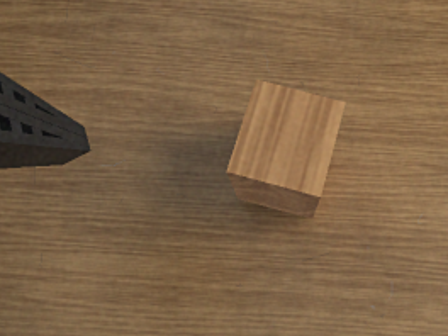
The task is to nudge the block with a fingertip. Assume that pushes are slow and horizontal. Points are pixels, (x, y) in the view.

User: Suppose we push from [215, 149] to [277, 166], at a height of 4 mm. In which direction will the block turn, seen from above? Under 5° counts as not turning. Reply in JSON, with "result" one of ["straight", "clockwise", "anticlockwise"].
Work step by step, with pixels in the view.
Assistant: In the view, it goes mostly right.
The center of mass is at [286, 155]. Projected to the push's height, it's at [286, 168].
The push's line passes through the center of mass.
Pushing right, through the center of mass, slides it with almost no turn.
Answer: {"result": "straight"}
